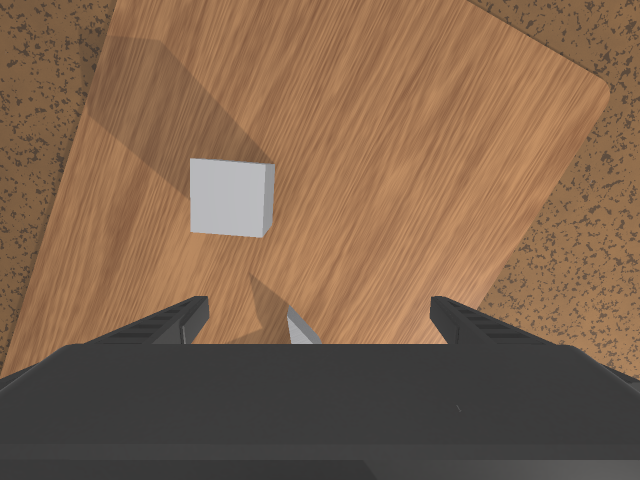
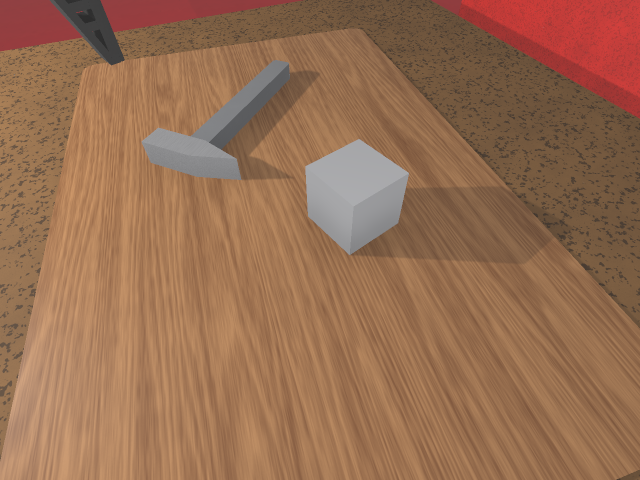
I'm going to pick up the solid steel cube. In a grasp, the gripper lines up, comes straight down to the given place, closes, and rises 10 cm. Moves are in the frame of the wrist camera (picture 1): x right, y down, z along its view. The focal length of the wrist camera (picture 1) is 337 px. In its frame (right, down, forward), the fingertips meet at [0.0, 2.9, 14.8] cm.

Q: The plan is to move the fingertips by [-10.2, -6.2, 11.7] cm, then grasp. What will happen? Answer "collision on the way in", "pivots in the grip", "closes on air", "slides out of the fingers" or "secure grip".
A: collision on the way in

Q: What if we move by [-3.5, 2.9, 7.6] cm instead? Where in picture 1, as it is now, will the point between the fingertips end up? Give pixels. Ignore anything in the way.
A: [267, 327]

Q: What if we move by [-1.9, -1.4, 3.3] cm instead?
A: [284, 267]

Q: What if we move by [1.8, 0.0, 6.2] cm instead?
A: [348, 286]

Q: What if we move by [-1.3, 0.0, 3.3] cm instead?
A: [295, 294]
